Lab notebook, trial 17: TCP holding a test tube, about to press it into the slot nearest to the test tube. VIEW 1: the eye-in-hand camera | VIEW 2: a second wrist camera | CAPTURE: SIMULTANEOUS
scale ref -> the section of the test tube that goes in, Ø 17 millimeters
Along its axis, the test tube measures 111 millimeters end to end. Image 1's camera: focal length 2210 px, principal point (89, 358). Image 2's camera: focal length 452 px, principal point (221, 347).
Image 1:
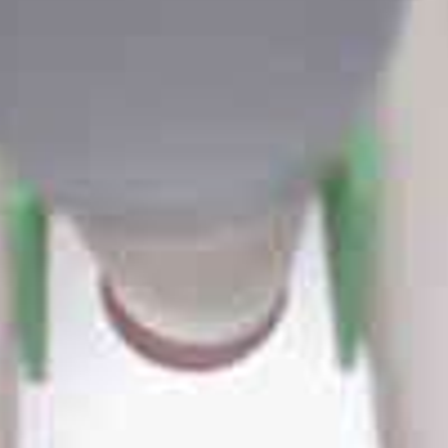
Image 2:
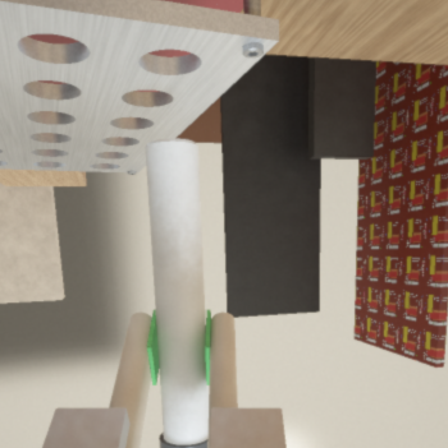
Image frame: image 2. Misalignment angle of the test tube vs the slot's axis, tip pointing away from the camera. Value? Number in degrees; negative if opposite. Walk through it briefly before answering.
If it were straight, the test tube would be seen about 77° from end-on
It's seen about 77° from end-on
Its rear end leans 77 - 77 = 0°
So: 0
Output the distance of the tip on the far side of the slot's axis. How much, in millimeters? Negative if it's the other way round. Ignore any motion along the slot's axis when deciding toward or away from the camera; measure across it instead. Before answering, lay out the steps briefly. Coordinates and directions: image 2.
Tip at (171, 144), slot at (170, 63)
Gap along the axis ≈ 23.4 mm
Pushed straight in, it lands at (167, 64)
Its miss has a component of 1.0 px farther from the camera
Scale that way ≈ 1.33 px/mm
Offset = 1.0 / 1.33 = 0.8 mm
So: +0.8
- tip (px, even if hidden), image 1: (200, 249)
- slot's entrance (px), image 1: (194, 281)
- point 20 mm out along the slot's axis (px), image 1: (190, 260)
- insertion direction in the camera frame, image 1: [0.07, 0.06, 1.00]
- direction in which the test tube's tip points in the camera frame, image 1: [0.07, 0.06, 1.00]
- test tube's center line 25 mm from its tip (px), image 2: (175, 224)
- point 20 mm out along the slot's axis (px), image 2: (173, 132)
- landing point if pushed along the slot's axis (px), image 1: (204, 273)
